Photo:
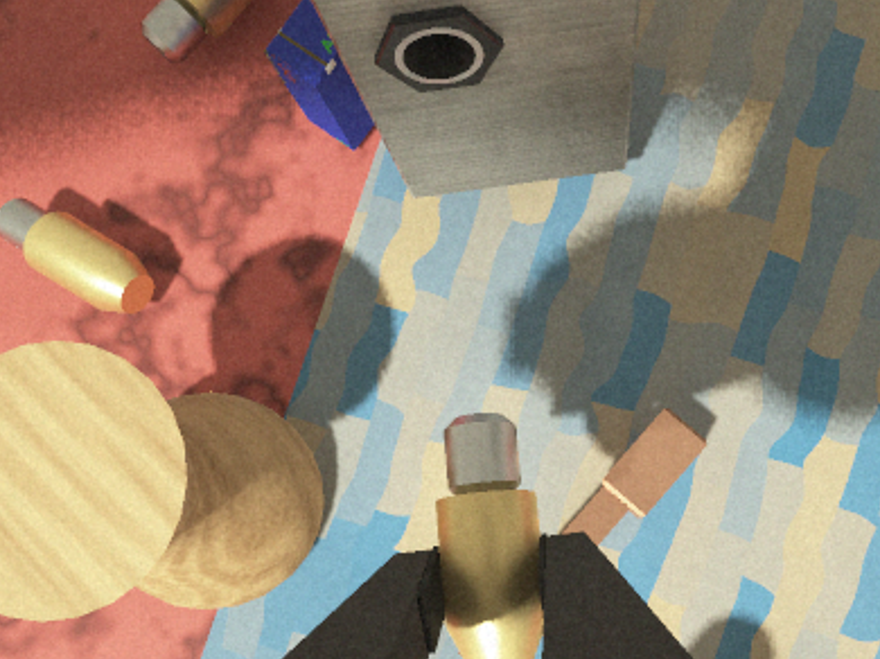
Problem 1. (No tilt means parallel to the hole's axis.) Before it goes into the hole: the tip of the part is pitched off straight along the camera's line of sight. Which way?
Away from the lens
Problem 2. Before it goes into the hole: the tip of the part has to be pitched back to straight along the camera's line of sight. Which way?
Toward the lens
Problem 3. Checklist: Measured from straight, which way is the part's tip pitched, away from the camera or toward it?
The tip is pitched 2° away from the camera.
